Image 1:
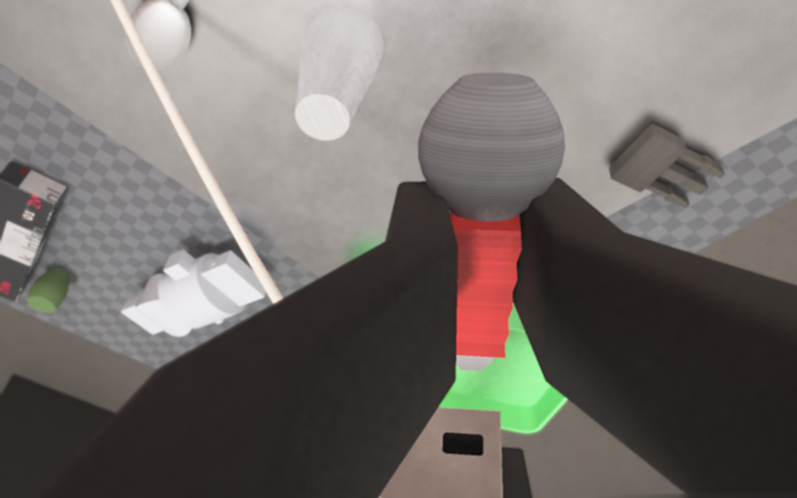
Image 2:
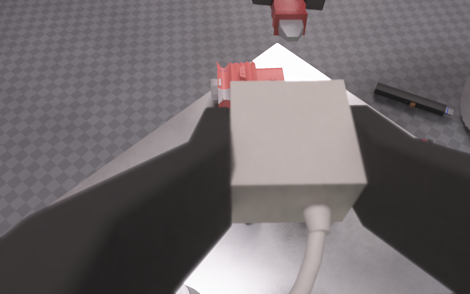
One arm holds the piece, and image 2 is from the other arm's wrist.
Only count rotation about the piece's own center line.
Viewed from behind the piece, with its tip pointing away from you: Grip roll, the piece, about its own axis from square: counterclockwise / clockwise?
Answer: clockwise
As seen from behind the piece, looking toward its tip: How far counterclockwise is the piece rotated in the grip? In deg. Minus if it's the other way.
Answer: -6
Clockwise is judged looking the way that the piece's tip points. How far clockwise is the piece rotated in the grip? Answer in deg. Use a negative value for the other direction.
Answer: 6
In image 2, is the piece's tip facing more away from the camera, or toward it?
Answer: toward
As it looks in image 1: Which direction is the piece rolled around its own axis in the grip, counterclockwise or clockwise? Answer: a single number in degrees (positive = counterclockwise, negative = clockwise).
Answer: -6
